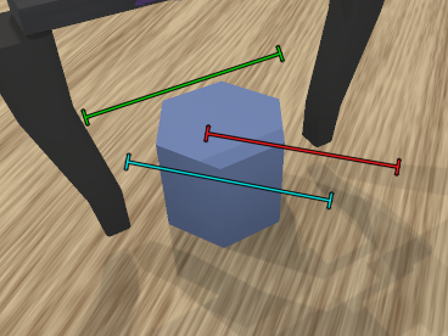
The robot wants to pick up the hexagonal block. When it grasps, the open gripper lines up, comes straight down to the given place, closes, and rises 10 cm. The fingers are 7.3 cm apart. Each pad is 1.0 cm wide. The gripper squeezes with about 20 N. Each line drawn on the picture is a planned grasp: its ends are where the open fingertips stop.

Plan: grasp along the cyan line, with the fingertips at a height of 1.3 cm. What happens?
It's held firmly, and lifts cleanly.
